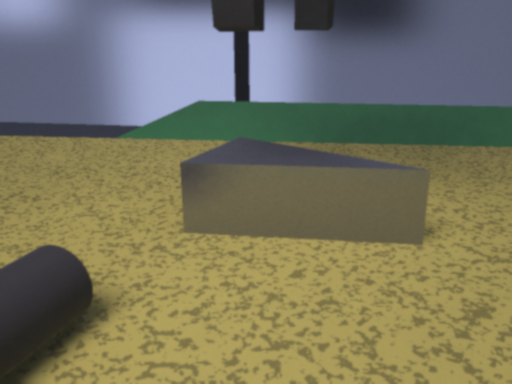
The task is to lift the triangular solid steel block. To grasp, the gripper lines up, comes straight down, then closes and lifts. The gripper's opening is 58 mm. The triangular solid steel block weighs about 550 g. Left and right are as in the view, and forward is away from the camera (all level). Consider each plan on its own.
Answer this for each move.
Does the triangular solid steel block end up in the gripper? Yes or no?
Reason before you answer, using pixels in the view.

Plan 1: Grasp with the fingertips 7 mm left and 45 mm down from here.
Open fingertips: (227, 162) and (293, 133)
Their height above the table: 33 mm
Way in: clear.
Between the pads: nothing. They close 3 mm short of it.
Answer: No

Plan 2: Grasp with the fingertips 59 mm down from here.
Open fingertips: (246, 198) and (307, 162)
Their height above the table: 19 mm
Way in: clear.
The fingers overlap it by 11 mm from their tips.
Width at the pads: 38 mm
Once gripped, the pads press on it about 15° from head-on.
Weight: about 550 g
Center of mass: (277, 189), 1 mm horizontally from the middle of where it's gripped
The pads can hold that.
Answer: Yes

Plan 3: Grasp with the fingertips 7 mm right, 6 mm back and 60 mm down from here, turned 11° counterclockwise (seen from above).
Open fingertips: (281, 208) and (312, 167)
Their height above the table: 18 mm
Way in: clear.
The fingers overlap it by 12 mm from their tips.
Width at the pads: 33 mm
Once gripped, the pads press on it about 15° from head-on.
Weight: about 550 g
Center of mass: (277, 189), 10 mm horizontally from the middle of where it's gripped
The pads can hold that.
Answer: Yes

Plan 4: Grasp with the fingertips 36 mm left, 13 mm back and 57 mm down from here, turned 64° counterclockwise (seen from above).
Open fingertips: (159, 168) and (231, 203)
Their height above the table: 21 mm
Way in: clear.
The fingers overlap it by 9 mm from their tips.
They meet a corner or a slope.
That's too steep for friction to hold.
Answer: No

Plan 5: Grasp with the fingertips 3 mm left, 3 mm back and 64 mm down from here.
Open fingertips: (239, 214) and (301, 175)
Their height above the table: 13 mm
Way in: clear.
The fingers overlap it by 16 mm from their tips.
Width at the pads: 39 mm
Once gripped, the pads press on it about 15° from head-on.
Weight: about 550 g
Center of mass: (277, 189), 1 mm horizontally from the middle of where it's gripped
The pads can hold that.
Answer: Yes

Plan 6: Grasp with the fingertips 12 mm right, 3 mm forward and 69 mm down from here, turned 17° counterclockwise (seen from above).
Open fingertips: (301, 222) and (314, 179)
Their height above the table: 9 mm
Way in: clear.
The fingers overlap it by 21 mm from their tips.
Width at the pads: 31 mm
Once gripped, the pads press on it about 15° from head-on.
Weight: about 550 g
Center of mass: (277, 189), 13 mm horizontally from the middle of where it's gripped
The pads can hold that.
Answer: Yes
